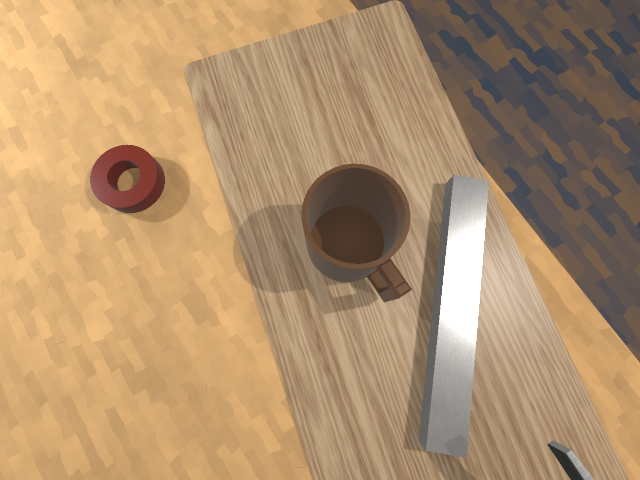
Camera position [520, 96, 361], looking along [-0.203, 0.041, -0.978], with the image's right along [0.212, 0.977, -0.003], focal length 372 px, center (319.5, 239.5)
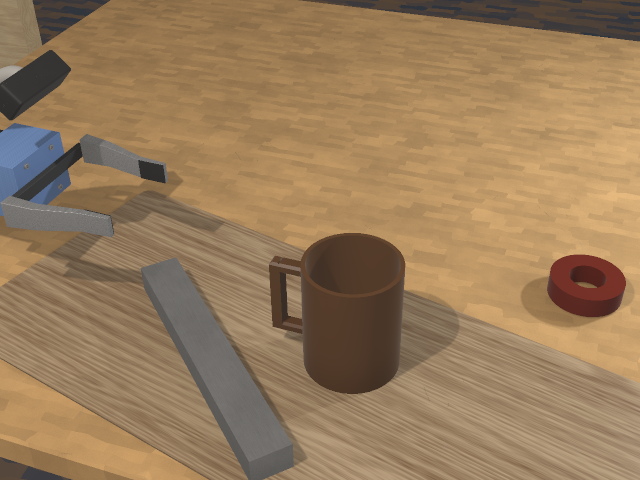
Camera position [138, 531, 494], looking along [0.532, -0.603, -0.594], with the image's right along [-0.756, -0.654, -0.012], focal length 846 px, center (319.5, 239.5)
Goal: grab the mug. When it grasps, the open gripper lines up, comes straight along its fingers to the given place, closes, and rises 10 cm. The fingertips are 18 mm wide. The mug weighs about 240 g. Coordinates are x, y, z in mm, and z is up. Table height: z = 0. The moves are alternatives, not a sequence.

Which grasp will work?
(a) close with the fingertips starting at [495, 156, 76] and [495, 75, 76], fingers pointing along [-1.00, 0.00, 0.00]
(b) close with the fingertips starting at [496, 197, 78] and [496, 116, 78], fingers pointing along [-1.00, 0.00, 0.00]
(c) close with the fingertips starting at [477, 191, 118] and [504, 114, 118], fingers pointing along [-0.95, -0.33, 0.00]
(b)

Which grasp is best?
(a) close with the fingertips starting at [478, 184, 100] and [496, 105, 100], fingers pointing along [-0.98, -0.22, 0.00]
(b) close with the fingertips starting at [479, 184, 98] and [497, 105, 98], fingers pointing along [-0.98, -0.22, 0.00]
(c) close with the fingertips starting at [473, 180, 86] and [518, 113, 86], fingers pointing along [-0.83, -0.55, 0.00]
(c)

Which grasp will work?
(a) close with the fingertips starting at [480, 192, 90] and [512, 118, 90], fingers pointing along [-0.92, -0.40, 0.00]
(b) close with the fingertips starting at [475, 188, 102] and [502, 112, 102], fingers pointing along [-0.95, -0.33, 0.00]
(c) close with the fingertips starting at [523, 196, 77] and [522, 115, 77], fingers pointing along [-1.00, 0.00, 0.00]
(a)

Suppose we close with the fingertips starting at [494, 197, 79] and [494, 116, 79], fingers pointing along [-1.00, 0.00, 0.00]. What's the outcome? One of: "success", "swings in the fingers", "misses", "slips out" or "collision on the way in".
success
